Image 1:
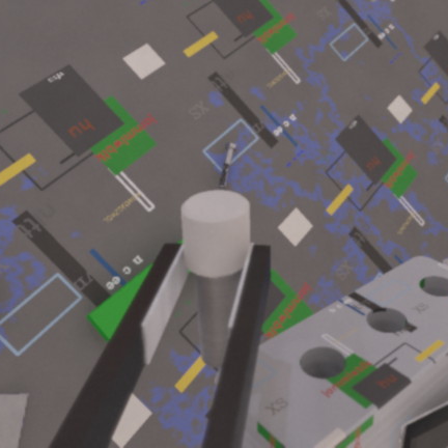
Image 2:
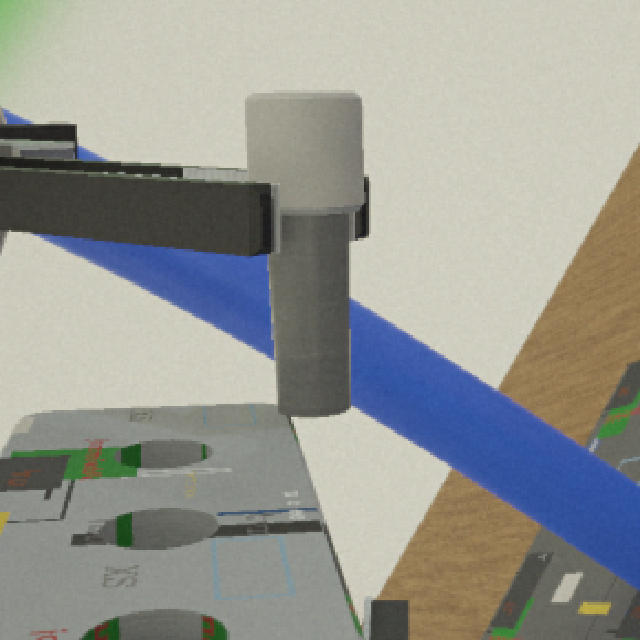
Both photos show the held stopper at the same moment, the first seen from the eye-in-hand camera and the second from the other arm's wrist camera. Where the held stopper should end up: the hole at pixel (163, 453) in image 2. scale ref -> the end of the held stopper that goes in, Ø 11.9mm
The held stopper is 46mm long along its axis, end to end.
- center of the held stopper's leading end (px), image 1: (221, 353)
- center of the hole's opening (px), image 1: (322, 362)
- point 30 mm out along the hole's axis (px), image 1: (325, 265)
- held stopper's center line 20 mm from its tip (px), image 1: (218, 292)
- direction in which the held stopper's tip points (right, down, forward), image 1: [-0.04, 0.94, 0.33]
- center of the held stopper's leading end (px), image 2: (314, 408)
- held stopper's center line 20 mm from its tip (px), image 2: (309, 275)
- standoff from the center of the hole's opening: 0.3 mm
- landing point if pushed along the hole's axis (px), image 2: (314, 410)
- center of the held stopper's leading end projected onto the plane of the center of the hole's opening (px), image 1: (221, 354)
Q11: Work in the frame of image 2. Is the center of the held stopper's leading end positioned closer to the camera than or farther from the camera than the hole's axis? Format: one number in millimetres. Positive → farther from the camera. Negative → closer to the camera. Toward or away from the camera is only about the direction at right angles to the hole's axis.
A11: 19.2
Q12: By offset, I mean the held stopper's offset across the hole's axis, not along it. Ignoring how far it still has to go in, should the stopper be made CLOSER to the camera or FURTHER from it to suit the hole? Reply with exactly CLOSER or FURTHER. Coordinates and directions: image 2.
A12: CLOSER
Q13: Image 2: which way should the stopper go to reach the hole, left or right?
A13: left
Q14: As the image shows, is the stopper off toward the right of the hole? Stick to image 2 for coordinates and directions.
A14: Yes
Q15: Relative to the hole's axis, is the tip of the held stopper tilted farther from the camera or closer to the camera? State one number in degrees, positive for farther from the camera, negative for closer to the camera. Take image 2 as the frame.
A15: -0.9
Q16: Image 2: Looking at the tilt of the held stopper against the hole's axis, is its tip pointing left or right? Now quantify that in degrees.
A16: 1.4° right
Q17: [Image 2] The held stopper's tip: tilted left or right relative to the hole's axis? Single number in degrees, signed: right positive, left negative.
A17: 1.4
